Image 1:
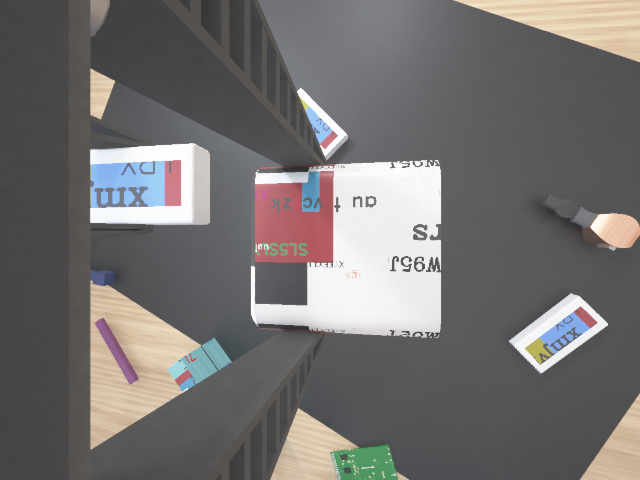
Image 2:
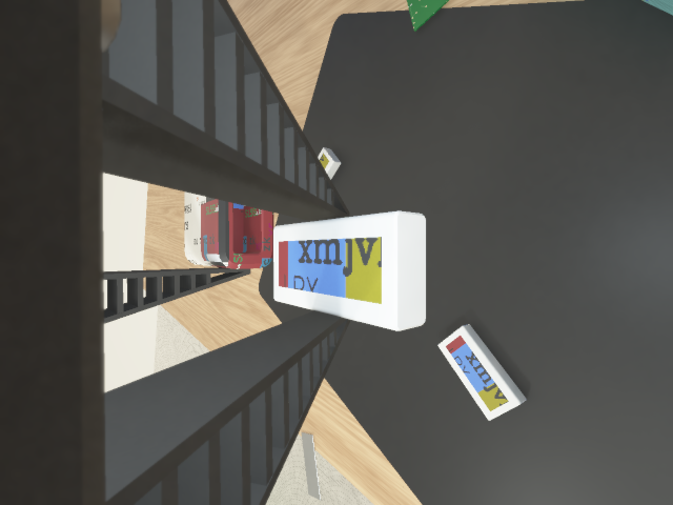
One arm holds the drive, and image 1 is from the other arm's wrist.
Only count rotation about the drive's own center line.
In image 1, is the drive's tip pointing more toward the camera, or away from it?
toward
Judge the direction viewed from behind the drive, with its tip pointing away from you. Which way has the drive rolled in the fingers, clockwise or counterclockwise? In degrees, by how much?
0 degrees
